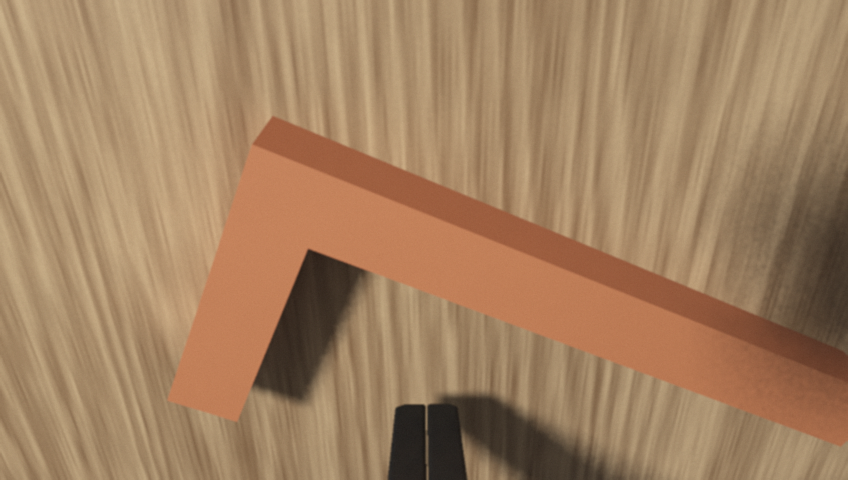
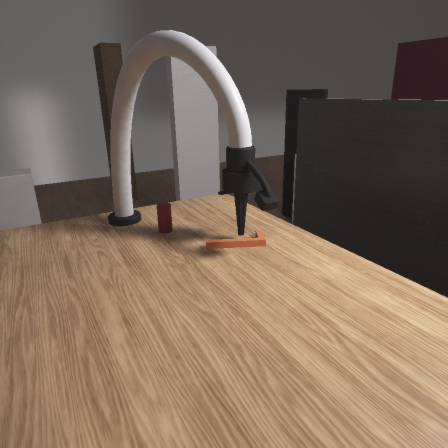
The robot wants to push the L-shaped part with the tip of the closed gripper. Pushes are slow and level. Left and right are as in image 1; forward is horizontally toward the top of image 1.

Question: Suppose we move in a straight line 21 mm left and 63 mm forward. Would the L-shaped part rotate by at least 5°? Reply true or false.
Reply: true

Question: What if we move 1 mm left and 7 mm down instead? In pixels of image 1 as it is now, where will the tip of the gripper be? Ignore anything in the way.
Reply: (420, 392)

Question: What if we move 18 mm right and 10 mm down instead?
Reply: (503, 382)

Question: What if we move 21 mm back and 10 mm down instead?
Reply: (425, 447)

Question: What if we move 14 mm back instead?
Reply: (426, 458)

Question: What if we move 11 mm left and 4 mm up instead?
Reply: (375, 428)
